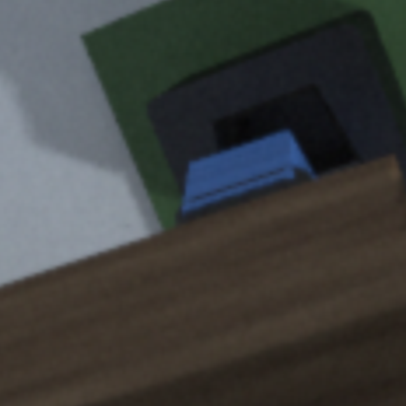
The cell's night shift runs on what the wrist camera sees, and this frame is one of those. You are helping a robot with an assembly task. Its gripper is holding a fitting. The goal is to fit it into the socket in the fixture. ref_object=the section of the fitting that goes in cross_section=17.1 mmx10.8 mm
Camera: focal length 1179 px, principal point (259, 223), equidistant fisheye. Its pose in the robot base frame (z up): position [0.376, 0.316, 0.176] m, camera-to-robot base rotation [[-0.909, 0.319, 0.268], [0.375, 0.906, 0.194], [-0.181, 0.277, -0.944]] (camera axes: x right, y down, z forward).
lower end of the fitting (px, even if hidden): (252, 175)
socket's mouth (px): (280, 146)
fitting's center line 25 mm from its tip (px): (252, 251)
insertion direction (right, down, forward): [0.18, -0.28, 0.94]
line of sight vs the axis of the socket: 16°
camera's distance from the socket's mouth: 16.0 cm
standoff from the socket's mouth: 6 mm
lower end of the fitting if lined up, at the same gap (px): (273, 156)
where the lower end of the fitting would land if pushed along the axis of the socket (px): (261, 164)

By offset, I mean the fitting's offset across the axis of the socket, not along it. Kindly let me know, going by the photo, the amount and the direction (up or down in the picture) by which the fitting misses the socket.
Down, 3 mm

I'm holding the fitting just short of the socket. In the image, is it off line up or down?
down

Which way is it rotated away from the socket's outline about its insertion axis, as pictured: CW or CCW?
CW

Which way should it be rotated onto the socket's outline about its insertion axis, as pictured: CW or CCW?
CCW

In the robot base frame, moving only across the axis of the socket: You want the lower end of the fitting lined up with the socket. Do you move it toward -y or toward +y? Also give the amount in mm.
1 mm -y

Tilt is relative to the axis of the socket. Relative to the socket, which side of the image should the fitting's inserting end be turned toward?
Right

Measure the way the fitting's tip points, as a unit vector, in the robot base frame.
[0.13, -0.16, -0.98]

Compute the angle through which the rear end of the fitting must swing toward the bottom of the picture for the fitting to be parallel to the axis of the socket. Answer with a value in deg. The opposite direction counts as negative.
-6

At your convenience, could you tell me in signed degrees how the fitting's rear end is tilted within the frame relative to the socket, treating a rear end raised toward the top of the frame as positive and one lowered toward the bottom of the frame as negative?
-6°
